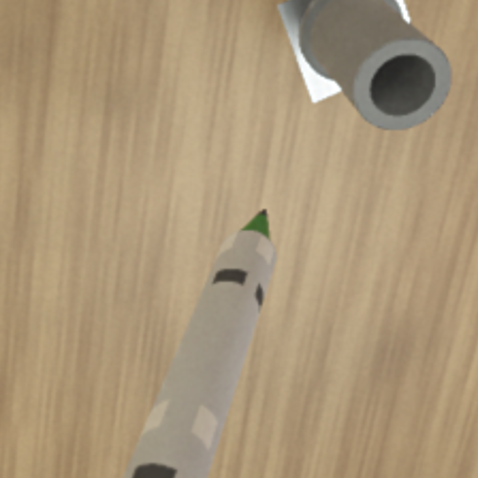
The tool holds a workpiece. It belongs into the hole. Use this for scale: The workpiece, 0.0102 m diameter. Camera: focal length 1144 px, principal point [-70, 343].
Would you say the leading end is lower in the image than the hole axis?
yes
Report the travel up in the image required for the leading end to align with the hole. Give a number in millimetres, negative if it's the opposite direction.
25.0
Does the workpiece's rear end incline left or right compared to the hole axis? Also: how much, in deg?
17° left
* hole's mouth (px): [402, 85]
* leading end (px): [264, 211]
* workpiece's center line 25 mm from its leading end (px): [245, 260]
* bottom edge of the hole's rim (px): [396, 116]
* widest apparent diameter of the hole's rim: 70 px
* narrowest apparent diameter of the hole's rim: 58 px
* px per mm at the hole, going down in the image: 5.3
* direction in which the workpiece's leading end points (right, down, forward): [0.37, -0.46, 0.81]
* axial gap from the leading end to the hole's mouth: 3.7 mm
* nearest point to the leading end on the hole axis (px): [408, 91]
